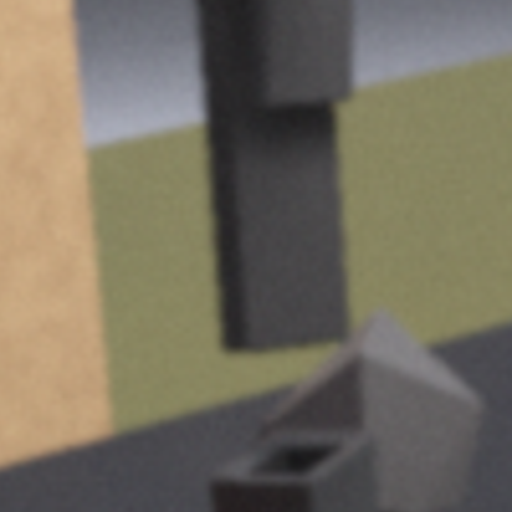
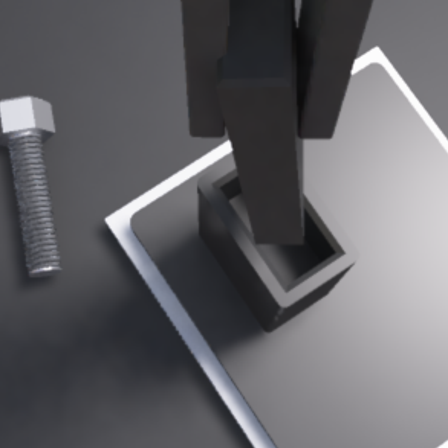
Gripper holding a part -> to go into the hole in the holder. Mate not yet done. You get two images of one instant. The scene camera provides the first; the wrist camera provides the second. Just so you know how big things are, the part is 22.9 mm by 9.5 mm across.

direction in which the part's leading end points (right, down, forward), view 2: [0.10, 0.30, 0.95]
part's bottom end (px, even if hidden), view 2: (279, 190)
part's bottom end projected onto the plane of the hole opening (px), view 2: (272, 213)
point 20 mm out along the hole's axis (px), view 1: (285, 351)
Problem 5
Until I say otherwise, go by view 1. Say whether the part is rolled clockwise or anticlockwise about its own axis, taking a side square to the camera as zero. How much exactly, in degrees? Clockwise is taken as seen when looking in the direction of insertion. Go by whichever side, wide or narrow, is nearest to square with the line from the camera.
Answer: 34° anticlockwise
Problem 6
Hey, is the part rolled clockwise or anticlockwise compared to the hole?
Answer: clockwise
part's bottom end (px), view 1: (286, 348)
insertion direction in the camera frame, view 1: [0.11, 0.93, 0.34]
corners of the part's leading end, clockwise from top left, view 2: (260, 142), (299, 141), (299, 241), (260, 241)
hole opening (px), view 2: (278, 218)
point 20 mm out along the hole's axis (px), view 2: (285, 196)
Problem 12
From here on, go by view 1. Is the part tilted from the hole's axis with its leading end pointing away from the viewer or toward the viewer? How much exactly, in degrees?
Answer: 9° toward
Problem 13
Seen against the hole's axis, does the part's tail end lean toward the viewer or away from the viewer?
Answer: away
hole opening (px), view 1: (293, 455)
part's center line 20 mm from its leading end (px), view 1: (279, 240)
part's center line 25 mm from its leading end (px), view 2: (273, 143)
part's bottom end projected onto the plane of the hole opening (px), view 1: (294, 453)
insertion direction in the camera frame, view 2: [-0.02, 0.21, 0.98]
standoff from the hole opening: 20.3 mm
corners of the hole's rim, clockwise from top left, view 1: (234, 474), (285, 437), (350, 438), (300, 475)
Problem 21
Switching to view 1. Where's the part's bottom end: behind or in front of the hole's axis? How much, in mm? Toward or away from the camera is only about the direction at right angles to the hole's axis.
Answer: 1.6 mm behind
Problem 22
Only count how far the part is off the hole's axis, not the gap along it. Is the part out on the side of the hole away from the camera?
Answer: Yes
